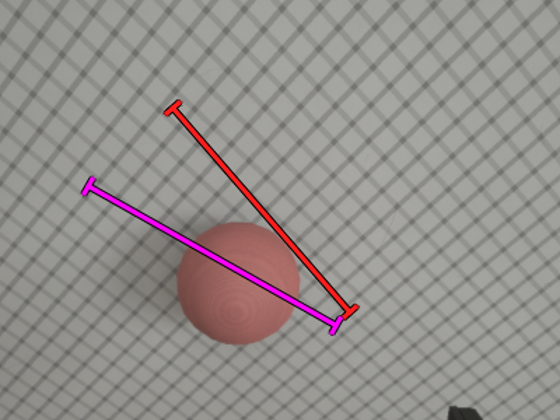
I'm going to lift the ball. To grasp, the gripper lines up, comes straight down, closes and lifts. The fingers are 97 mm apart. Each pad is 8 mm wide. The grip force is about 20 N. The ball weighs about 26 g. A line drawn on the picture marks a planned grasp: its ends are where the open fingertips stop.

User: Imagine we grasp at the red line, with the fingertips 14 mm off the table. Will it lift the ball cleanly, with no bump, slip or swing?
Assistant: No
